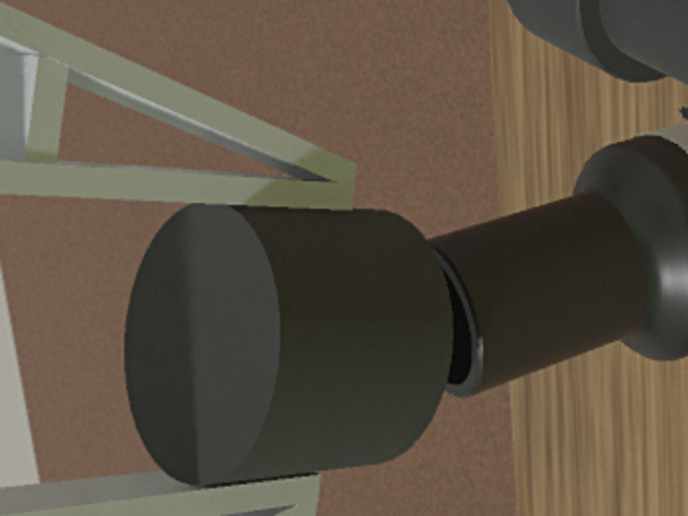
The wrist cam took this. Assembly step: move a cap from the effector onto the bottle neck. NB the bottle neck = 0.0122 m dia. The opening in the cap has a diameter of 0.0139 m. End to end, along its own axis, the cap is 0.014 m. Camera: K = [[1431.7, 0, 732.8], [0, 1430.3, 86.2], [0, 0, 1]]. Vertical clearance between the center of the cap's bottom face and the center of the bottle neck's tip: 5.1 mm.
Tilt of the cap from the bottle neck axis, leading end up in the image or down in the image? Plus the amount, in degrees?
13.4° down

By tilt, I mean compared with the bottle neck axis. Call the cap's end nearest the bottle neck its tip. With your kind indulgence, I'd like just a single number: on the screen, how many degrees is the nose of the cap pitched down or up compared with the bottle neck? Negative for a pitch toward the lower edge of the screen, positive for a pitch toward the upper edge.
-13.4°

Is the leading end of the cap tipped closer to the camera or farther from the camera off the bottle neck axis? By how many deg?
17.9° farther

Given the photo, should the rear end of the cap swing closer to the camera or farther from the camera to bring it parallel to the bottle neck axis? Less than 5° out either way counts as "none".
Farther
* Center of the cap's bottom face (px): [372, 335]
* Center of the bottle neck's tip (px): [438, 320]
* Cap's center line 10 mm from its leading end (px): [250, 339]
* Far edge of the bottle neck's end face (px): [408, 330]
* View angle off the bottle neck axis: 66.5°
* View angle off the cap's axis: 52.4°
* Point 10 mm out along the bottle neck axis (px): [311, 363]
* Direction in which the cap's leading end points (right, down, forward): [0.62, 0.11, 0.78]
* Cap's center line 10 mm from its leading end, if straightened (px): [237, 380]
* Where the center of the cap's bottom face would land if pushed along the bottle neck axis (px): [435, 314]
